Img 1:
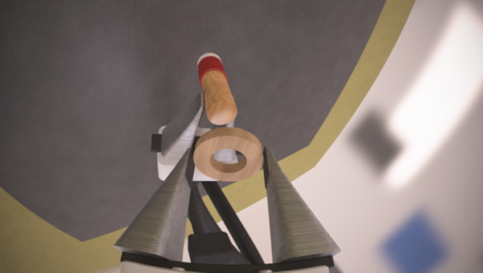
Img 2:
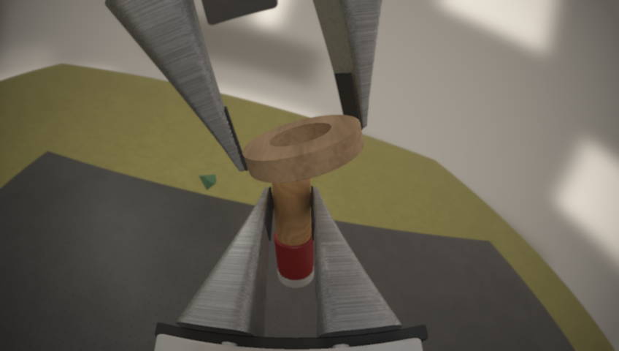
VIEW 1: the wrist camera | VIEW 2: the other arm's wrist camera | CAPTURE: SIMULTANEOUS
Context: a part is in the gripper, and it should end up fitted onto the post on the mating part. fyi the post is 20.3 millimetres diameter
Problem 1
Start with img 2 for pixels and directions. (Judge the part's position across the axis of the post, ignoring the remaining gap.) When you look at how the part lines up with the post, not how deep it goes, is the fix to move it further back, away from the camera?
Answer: Yes
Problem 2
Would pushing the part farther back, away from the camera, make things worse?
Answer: No
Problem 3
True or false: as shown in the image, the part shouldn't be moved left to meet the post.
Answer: False
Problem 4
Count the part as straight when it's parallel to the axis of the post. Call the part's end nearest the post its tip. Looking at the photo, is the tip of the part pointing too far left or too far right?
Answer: It's pointing too far right.
